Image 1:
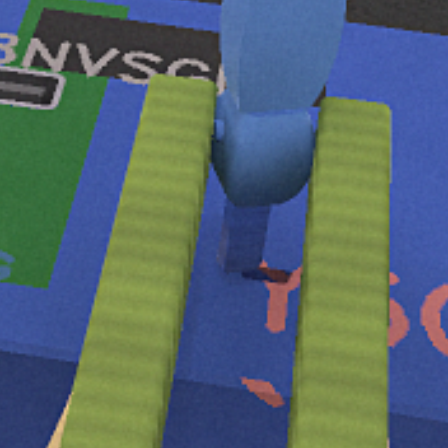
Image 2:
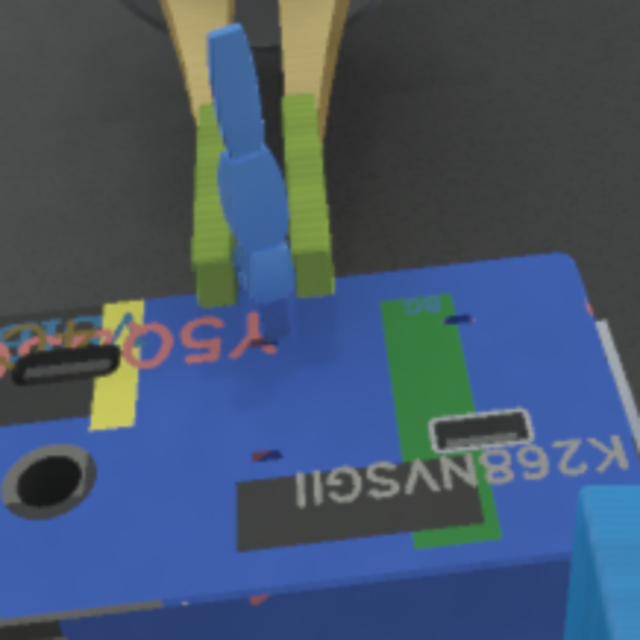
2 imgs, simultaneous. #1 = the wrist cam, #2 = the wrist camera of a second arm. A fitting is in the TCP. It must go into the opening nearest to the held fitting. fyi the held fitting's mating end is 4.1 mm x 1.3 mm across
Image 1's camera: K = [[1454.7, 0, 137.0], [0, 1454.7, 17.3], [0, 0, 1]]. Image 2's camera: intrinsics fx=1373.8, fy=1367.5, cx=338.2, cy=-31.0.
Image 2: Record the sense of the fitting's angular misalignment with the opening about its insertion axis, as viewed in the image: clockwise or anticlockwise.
anticlockwise
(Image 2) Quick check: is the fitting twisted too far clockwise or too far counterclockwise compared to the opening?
counterclockwise
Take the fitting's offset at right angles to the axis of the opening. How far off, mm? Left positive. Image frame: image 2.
-2.3 mm
